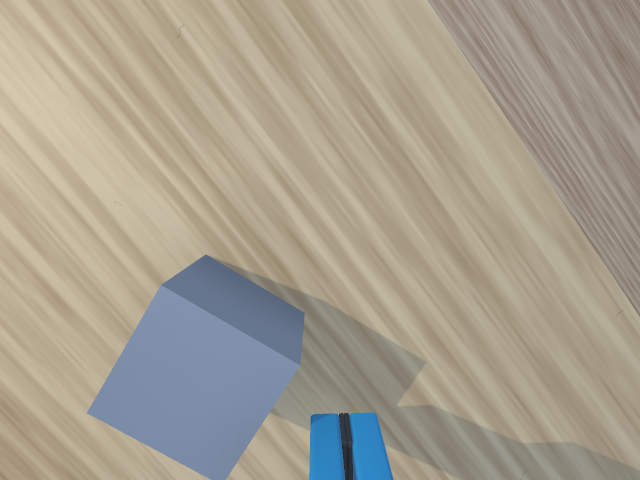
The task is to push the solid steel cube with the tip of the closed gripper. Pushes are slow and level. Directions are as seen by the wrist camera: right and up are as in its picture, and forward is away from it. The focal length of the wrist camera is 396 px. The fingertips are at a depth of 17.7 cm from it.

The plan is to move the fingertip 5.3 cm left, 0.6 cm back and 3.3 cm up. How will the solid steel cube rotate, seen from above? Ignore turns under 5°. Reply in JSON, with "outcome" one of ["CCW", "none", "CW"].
{"outcome": "none"}

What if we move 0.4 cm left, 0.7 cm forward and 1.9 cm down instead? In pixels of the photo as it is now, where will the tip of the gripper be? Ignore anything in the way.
[333, 466]

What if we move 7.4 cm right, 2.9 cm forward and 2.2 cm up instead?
[482, 363]

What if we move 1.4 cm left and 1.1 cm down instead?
[313, 457]

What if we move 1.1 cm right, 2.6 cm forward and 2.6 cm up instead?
[361, 358]

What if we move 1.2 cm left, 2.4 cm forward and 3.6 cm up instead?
[318, 338]

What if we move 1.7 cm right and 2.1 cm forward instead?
[374, 412]

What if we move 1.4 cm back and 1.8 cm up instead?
[346, 405]
